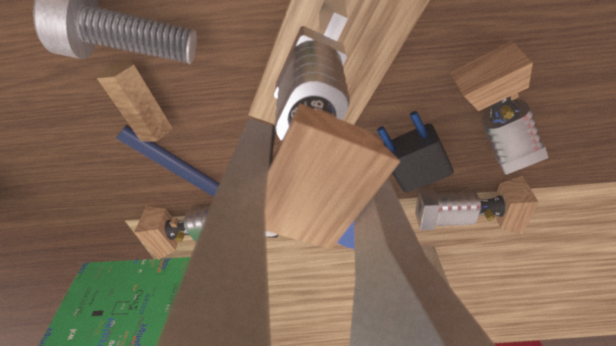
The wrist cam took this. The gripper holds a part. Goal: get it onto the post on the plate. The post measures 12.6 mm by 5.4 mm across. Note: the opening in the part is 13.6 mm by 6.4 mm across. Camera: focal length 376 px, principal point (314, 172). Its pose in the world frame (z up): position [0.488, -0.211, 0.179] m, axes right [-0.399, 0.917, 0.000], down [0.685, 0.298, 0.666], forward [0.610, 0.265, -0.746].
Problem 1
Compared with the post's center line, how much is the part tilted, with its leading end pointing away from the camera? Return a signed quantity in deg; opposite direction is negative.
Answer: 1
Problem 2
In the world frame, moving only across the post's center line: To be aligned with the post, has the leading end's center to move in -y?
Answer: no
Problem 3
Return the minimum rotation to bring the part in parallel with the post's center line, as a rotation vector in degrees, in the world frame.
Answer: [1, 2, 0]
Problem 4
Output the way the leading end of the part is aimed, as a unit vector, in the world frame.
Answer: [0.04, -0.02, -1.00]
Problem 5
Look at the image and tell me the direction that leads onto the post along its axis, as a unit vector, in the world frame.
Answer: [0.00, 0.00, -1.00]
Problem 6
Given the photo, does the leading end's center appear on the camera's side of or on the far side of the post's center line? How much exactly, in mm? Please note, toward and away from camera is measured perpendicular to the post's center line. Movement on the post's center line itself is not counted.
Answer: 6.6 mm to the far side
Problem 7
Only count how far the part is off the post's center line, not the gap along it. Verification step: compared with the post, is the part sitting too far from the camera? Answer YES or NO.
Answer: YES
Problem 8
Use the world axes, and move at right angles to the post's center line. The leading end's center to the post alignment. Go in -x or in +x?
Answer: -x
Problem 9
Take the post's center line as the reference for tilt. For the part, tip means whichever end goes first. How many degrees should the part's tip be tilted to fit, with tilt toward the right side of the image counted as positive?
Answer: 2°
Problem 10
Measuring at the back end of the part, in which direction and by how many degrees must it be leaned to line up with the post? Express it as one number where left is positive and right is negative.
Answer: +2°
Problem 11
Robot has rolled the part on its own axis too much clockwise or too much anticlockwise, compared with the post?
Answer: clockwise
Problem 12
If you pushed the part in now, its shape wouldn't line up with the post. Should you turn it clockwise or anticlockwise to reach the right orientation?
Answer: Turn it anticlockwise.
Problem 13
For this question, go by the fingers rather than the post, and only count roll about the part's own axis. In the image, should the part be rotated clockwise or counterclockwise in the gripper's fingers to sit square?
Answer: counterclockwise
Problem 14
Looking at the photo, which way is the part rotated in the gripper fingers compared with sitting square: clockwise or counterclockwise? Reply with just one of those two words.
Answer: clockwise
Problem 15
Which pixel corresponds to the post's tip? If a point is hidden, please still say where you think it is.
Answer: (333, 31)
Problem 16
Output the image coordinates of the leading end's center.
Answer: (308, 65)
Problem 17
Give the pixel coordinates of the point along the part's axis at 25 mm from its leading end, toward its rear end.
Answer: (310, 100)
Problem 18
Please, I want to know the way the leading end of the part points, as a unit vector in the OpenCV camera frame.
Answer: [-0.03, -0.65, 0.76]
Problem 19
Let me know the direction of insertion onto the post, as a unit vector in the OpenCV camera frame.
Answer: [0.00, -0.67, 0.75]
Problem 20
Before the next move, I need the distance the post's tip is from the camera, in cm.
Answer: 14.6 cm
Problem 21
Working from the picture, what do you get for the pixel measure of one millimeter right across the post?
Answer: 2.7
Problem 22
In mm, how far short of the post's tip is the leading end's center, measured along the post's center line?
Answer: 12.5 mm
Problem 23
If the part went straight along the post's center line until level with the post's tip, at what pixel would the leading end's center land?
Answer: (309, 50)
